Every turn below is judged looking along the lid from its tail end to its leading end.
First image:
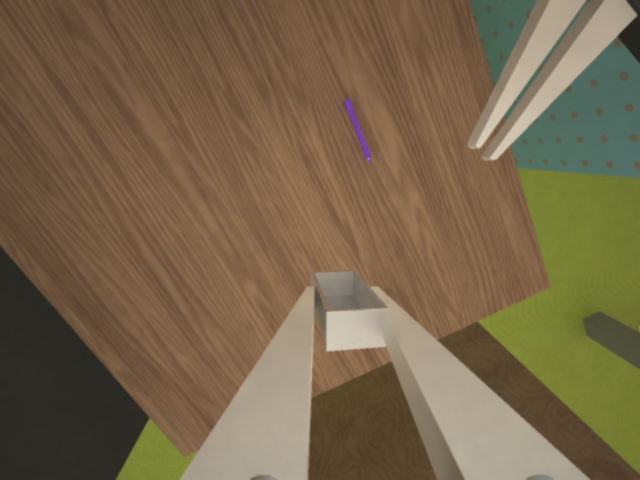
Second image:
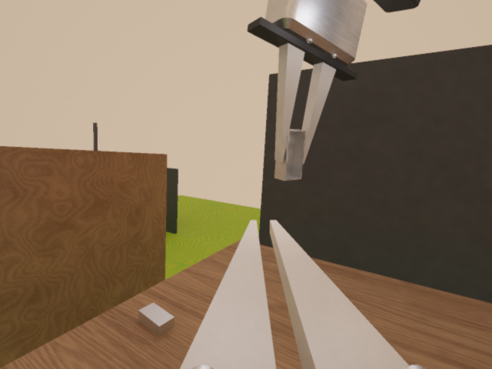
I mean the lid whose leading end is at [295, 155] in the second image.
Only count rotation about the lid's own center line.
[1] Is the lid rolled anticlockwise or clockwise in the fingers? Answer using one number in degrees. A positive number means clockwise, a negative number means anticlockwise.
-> +8
